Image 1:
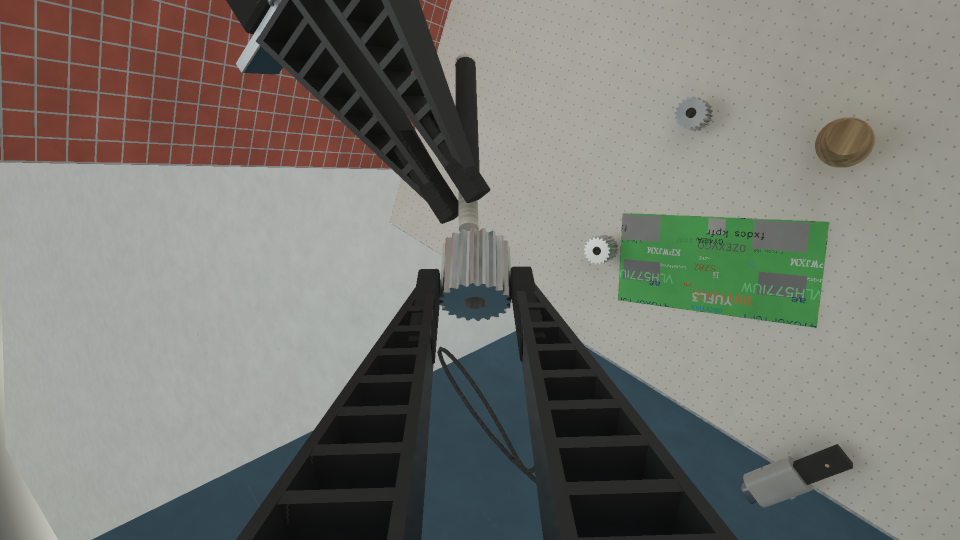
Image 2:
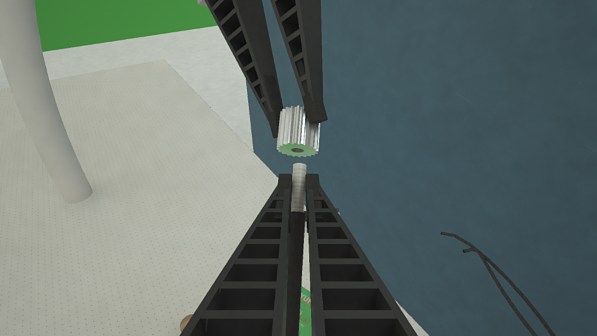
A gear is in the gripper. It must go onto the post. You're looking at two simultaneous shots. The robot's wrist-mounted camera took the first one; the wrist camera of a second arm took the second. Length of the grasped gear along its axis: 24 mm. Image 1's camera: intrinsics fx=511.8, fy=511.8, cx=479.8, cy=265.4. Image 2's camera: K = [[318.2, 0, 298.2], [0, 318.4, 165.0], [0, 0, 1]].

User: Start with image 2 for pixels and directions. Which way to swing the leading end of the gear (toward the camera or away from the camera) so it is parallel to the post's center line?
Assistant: Toward
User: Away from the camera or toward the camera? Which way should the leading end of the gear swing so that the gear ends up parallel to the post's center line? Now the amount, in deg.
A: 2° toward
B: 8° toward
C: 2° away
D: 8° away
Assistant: A
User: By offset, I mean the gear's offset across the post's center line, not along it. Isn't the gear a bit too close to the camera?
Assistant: No
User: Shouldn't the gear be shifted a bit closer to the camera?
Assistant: Yes
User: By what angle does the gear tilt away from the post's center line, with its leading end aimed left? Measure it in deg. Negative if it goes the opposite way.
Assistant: 1
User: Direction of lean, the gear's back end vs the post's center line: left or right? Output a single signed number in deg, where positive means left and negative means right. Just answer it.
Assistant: -1
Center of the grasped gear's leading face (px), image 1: [476, 249]
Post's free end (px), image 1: [468, 229]
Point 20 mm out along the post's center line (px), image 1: [469, 272]
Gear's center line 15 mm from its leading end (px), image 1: [475, 282]
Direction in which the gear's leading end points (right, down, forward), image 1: [0.01, -0.82, 0.58]
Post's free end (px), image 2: [299, 165]
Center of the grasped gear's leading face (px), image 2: [297, 150]
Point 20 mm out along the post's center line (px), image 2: [301, 134]
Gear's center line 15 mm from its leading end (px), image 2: [299, 127]
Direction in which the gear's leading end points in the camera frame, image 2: [-0.08, 0.96, -0.28]
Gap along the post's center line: 10.0 mm
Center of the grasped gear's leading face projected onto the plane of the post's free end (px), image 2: [296, 165]
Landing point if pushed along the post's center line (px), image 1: [475, 228]
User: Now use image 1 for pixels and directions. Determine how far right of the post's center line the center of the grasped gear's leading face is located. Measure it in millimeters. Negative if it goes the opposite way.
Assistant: 2.6
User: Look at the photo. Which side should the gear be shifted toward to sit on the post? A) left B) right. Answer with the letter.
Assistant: A
